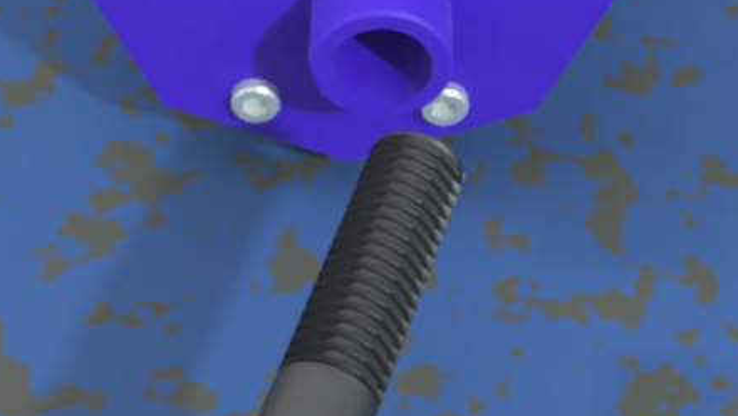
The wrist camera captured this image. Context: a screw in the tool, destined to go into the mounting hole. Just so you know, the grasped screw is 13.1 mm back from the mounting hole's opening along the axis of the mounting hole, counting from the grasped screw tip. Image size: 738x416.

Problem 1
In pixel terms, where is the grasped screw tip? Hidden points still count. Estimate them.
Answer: (417, 164)
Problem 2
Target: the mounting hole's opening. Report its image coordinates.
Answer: (381, 68)
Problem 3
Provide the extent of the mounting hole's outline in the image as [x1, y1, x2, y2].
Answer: [330, 29, 432, 105]
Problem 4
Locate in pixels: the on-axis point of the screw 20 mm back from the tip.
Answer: (357, 315)
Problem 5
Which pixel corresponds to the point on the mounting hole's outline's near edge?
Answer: (380, 28)
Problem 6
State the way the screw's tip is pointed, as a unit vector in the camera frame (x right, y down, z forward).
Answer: [0.29, -0.76, 0.58]
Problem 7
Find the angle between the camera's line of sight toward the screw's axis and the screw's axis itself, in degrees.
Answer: 48
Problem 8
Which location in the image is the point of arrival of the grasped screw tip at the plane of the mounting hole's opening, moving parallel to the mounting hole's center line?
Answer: (415, 73)
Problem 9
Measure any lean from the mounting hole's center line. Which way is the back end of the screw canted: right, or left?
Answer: It's canted left.
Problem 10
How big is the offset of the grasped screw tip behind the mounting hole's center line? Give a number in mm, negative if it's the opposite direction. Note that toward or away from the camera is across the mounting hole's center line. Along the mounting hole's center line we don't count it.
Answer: 1
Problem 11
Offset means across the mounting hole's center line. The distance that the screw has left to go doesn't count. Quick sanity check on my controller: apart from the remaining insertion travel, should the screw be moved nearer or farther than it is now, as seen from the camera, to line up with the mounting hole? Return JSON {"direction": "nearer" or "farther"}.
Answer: {"direction": "nearer"}
